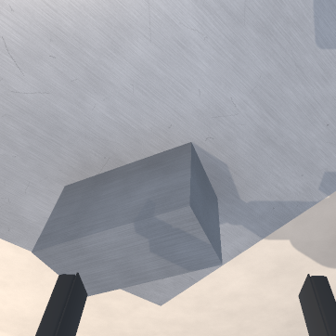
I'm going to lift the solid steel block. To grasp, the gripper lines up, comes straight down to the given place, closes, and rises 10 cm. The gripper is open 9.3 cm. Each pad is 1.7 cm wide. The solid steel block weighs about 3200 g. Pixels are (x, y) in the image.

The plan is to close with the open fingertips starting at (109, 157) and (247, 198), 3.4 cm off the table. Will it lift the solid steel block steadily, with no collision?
No
